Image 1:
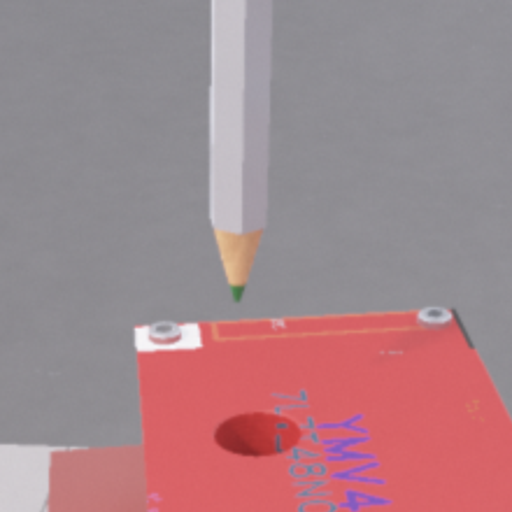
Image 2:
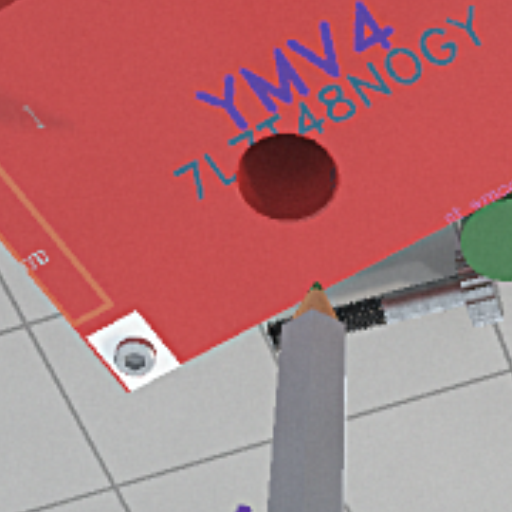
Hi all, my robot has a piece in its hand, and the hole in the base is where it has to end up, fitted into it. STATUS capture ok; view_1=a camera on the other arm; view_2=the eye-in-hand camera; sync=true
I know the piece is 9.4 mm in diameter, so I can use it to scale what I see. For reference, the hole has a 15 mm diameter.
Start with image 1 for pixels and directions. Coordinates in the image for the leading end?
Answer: [237, 300]
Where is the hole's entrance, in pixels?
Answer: [258, 432]
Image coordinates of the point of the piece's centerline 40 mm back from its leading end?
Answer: [241, 48]
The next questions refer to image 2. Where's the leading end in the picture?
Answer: [316, 284]
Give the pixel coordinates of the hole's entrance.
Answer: [286, 179]
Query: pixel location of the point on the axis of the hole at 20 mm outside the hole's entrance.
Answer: [282, 251]
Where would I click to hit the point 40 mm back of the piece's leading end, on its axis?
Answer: [308, 470]
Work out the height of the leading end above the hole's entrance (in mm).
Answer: 27 mm
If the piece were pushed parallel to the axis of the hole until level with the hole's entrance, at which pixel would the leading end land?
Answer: [318, 183]
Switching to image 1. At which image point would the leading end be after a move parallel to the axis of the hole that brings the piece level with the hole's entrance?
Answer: [241, 444]
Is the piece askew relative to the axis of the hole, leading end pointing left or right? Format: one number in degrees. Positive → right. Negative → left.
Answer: -2
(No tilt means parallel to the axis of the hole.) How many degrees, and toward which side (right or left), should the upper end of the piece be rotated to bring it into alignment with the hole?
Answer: 2° to the left
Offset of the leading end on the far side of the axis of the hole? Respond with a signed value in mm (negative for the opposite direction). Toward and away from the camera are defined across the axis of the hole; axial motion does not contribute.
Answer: -4
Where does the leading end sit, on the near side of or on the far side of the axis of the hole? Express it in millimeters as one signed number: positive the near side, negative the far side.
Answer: 4
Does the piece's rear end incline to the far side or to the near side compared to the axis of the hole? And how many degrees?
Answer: 0°
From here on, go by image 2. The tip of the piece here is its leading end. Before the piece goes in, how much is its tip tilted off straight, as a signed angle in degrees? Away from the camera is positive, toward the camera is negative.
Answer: +2°
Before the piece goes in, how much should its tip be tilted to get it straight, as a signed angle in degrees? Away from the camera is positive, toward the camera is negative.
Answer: -2°
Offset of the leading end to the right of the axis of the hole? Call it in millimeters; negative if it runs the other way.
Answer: 5
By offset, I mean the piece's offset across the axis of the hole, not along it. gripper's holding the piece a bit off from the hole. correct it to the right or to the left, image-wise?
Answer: to the left
